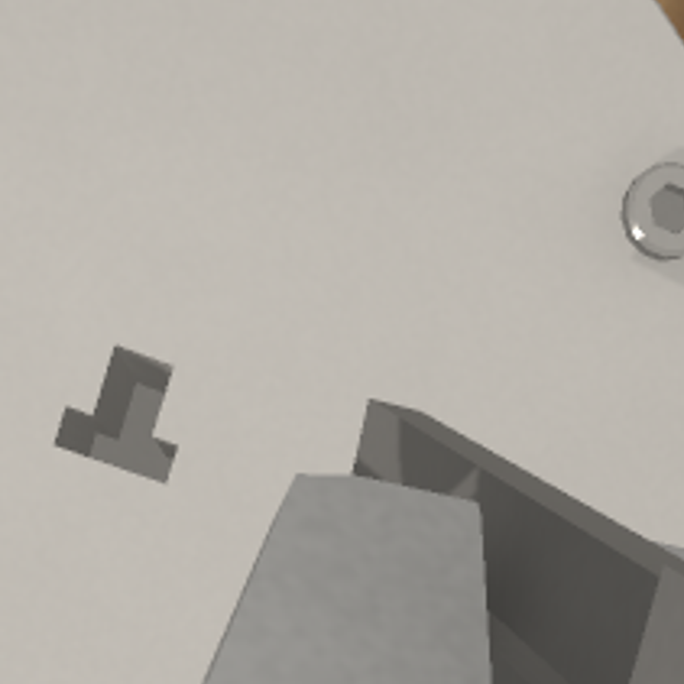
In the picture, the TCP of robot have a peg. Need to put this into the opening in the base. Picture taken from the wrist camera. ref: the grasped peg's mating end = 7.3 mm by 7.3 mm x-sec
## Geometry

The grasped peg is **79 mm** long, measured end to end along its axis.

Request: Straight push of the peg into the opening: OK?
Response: No. Swing the peg's top 6° to the left and 12° toward the top of the picture, pivoting on its leading end. Twist it 7° clockwise, as seen from its top. Move the peg 16.6 mm to the left and 4.6 mm toward the top of the picture. Then slide it straight in.
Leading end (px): (380, 461)
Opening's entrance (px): (127, 410)
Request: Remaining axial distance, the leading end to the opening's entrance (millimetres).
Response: Can't tell exactly when looking along the axis: about 11 to 24 mm. A look from the side would settle it.
